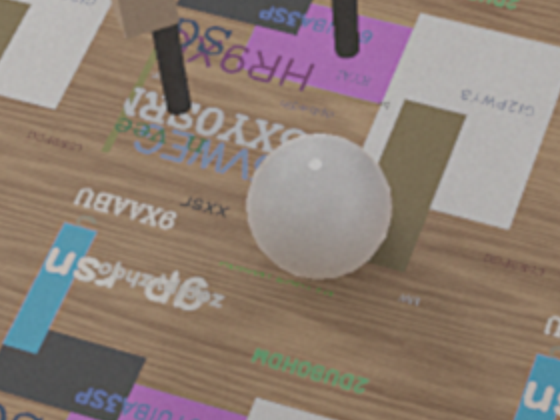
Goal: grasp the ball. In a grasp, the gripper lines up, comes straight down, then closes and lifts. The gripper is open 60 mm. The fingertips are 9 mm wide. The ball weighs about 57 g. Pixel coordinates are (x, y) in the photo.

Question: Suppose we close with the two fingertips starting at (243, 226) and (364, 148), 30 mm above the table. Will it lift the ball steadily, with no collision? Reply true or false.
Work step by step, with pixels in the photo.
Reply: Way in: clear.
The fingers overlap it by 26 mm from their tips.
Width at the pads: 52 mm
Once gripped, the pads press on it about 20° from head-on.
Weight: about 57 g
Center of mass: (319, 206), 10 mm horizontally from the middle of where it's gripped
The pads can hold that.
Answer: true
